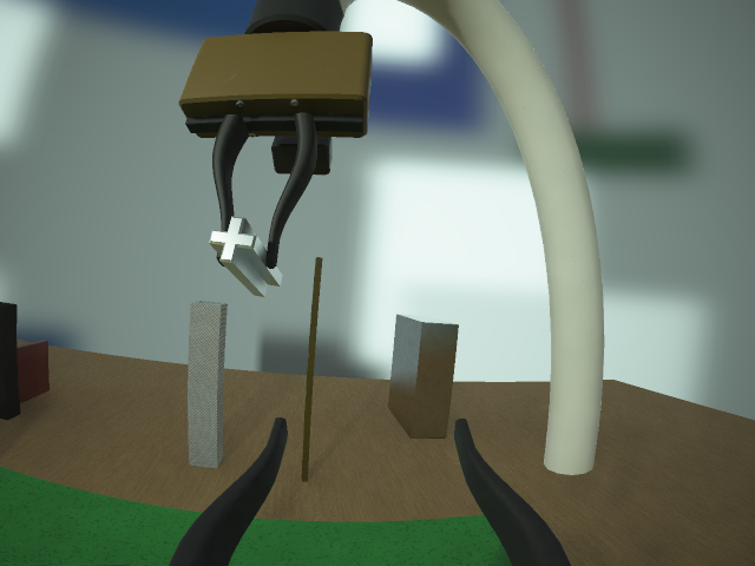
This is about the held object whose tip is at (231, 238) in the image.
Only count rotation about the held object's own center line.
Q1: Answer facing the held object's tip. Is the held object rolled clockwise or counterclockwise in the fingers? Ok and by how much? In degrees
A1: clockwise, 6°
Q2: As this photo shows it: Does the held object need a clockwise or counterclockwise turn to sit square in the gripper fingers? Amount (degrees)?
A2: counterclockwise, 6°
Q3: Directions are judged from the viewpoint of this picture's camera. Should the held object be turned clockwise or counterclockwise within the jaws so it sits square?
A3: counterclockwise
